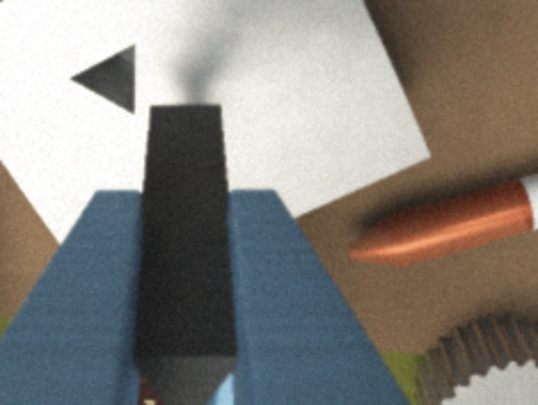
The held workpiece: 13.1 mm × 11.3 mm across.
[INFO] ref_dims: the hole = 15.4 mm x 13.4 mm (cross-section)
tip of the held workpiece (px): [185, 122]
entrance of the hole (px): [112, 79]
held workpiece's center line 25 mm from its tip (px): [185, 186]
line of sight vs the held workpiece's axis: 24 deg
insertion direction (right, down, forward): [0.00, -0.53, 0.85]
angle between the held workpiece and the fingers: 0 deg
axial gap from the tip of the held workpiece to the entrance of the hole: 9.4 mm
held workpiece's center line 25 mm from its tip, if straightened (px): [185, 186]
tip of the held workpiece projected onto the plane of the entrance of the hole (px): [185, 102]

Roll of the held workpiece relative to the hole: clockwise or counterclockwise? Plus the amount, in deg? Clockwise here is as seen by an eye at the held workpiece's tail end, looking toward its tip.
28 deg clockwise

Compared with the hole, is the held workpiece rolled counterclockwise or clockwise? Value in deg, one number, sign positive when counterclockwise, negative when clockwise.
-28

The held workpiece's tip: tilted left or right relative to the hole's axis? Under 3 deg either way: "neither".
neither

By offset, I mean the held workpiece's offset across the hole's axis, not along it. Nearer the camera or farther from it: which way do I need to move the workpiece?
Nearer the camera.

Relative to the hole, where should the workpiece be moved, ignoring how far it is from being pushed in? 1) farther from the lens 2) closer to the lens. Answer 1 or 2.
2
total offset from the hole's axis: 14.8 mm
